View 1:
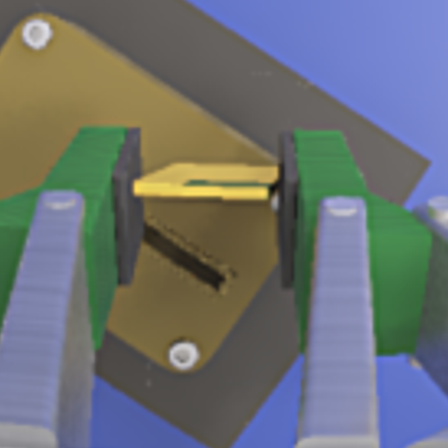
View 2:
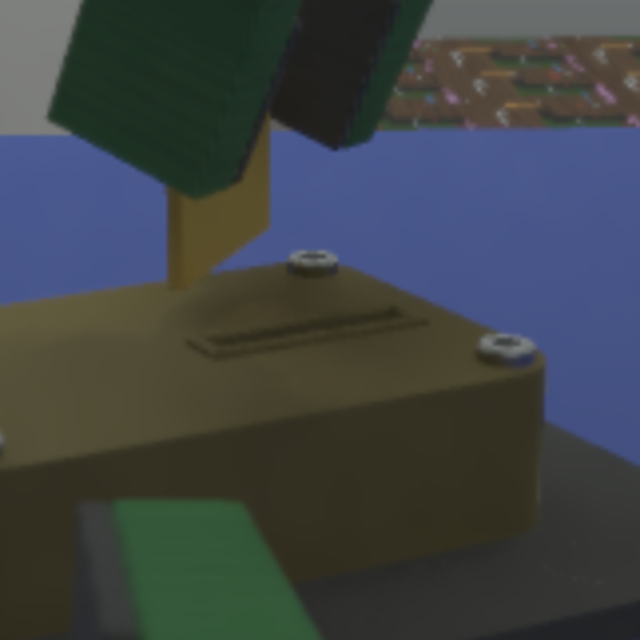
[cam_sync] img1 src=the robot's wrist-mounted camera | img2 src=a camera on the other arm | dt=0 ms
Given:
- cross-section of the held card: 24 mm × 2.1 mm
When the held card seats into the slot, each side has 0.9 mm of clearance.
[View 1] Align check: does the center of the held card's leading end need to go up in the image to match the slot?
no

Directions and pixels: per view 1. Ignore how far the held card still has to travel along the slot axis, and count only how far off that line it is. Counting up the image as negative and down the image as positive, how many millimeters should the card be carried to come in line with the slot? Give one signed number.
+18.1 mm

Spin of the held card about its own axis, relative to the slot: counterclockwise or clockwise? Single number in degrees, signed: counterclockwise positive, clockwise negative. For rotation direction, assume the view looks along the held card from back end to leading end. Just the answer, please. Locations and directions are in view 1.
32.7

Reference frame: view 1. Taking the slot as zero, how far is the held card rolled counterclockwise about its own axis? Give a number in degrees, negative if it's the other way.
32.7

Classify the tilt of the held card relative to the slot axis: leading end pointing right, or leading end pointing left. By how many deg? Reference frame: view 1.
5.9 degrees right

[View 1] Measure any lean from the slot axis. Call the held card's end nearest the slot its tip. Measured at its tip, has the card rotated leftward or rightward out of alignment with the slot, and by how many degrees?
Rightward, 5.9°

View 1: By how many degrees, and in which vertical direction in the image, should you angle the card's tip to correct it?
1.8° down

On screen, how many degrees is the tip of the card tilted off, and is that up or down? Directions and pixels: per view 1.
1.8°, up
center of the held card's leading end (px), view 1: (231, 170)
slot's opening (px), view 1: (171, 251)
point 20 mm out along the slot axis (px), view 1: (157, 269)
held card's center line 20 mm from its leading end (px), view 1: (212, 182)
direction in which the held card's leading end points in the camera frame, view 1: [0.15, 0.02, 0.99]
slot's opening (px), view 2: (307, 325)
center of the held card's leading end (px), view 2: (221, 258)
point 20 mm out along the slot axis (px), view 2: (310, 162)
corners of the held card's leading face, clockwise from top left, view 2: (168, 289), (256, 226), (270, 229), (183, 292)
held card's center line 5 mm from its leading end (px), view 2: (220, 222)
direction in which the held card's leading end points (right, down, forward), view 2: [0.07, 0.92, 0.39]
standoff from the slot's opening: 2.6 mm
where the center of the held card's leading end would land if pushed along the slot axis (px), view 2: (220, 278)
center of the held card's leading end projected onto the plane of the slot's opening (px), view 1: (232, 169)
